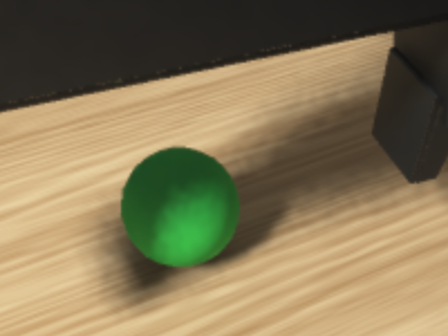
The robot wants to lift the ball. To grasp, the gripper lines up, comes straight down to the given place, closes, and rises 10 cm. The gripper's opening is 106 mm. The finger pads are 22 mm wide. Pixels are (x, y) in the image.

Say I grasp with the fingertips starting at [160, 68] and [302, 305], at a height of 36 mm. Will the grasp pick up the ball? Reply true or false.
false
